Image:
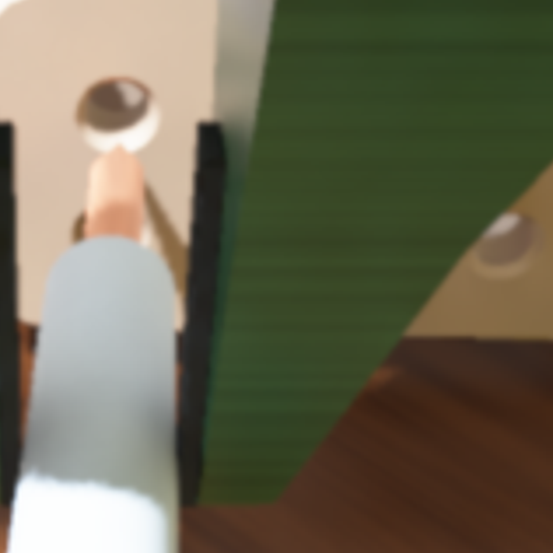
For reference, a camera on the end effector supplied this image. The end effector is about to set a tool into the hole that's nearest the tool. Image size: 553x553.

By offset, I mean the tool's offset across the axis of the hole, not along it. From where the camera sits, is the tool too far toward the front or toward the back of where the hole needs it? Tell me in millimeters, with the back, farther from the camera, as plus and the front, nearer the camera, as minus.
+2.6 mm
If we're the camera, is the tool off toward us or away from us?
away from us
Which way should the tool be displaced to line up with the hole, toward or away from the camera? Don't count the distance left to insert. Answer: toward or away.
toward
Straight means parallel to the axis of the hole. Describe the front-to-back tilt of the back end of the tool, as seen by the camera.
Leaning toward the camera
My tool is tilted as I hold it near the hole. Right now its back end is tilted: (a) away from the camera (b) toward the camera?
b
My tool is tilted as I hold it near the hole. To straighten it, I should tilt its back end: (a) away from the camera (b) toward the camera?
a
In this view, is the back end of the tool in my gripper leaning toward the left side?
Yes
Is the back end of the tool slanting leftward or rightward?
It slants leftward.
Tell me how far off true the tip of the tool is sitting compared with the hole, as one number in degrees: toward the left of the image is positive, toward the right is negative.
-3°
